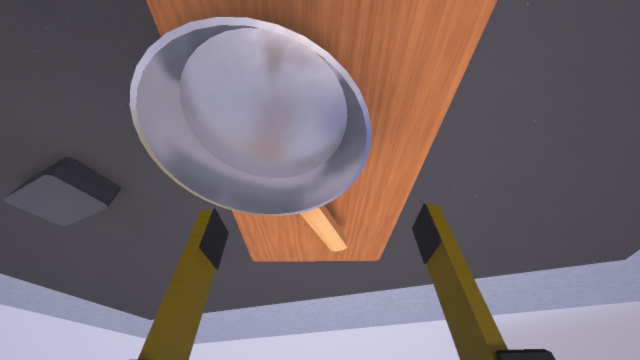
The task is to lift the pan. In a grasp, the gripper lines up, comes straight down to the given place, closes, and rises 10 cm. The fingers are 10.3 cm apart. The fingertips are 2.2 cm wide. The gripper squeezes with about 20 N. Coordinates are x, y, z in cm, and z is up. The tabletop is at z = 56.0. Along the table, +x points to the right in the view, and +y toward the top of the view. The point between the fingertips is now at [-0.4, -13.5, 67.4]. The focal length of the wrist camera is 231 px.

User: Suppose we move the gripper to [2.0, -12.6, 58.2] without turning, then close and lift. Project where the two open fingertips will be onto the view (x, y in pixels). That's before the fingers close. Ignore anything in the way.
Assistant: [282, 116] and [413, 113]

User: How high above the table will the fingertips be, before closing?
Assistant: 2.2 cm

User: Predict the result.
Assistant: It swings in the fingers, since they grip too far from its center of mass.

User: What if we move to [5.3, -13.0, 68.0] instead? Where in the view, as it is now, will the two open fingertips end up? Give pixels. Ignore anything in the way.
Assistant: [331, 225] and [537, 219]

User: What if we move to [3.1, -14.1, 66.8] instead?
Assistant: [291, 217] and [472, 212]

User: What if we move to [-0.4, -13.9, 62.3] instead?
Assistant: [244, 163] and [392, 160]

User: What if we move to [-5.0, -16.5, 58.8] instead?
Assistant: [207, 159] and [324, 156]

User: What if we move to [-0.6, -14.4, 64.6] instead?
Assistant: [235, 192] and [395, 188]

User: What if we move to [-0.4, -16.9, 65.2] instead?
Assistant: [245, 223] and [393, 219]

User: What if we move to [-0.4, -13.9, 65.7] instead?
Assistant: [232, 201] and [406, 196]

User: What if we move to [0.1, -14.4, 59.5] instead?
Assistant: [259, 144] and [389, 141]
